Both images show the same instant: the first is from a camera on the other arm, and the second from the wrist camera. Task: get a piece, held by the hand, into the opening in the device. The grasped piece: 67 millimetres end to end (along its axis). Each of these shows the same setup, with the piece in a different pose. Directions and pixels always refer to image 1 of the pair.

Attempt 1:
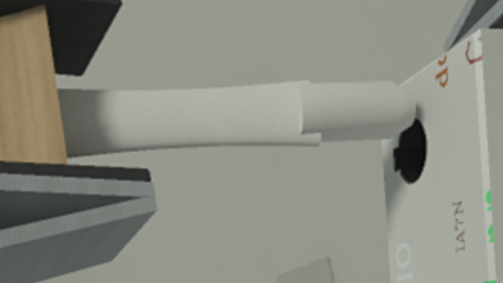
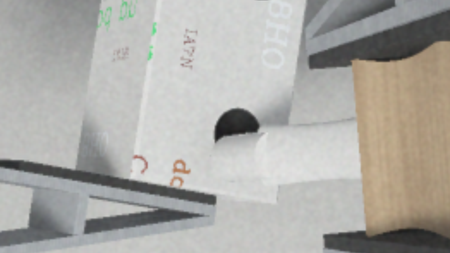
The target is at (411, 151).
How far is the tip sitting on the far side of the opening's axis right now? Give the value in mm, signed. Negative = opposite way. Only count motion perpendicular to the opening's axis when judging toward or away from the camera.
-2.1

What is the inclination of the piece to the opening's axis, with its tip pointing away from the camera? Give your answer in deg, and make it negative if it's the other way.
1

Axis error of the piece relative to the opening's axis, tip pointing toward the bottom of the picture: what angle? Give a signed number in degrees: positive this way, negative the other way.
-2

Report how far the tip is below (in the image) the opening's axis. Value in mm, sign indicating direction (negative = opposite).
-5.8

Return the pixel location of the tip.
(407, 109)

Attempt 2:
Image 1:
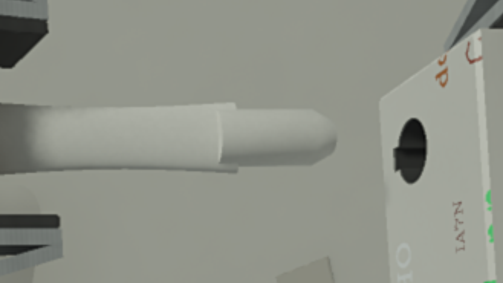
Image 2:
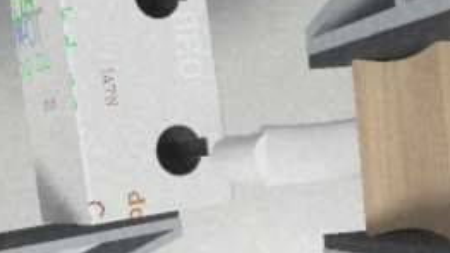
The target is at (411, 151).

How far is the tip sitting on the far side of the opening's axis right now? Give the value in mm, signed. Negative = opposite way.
2.5

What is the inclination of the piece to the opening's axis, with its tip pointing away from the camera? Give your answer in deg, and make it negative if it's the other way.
0

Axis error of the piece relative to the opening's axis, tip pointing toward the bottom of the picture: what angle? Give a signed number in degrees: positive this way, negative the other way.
0

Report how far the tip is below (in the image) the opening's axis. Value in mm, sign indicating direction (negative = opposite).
-1.9

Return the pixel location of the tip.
(330, 137)

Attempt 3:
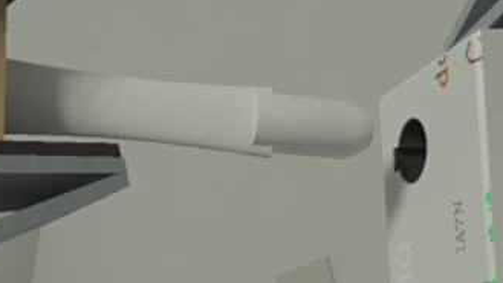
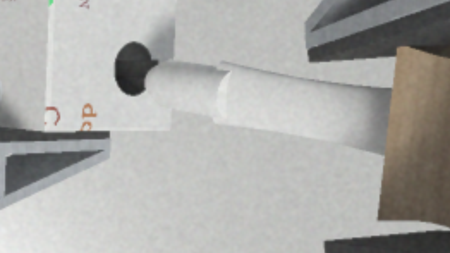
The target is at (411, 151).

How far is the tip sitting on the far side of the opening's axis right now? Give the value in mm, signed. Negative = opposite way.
-2.1

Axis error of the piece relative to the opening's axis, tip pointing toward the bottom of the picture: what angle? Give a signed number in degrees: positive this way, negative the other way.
5

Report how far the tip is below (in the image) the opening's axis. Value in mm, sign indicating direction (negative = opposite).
-2.6

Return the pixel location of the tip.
(367, 132)

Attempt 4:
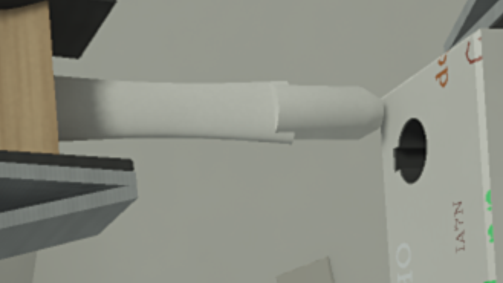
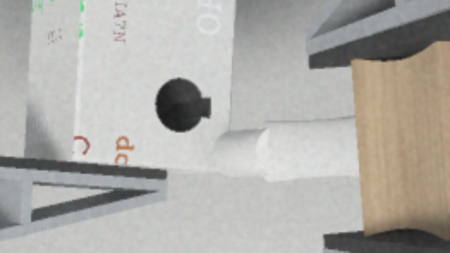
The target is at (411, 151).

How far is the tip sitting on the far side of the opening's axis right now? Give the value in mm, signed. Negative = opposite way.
10.3

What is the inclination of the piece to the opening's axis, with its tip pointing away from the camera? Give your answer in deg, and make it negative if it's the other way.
0

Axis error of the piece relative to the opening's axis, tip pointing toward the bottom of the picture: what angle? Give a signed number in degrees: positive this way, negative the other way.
1

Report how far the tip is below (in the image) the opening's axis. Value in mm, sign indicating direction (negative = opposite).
-5.4

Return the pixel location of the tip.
(376, 114)
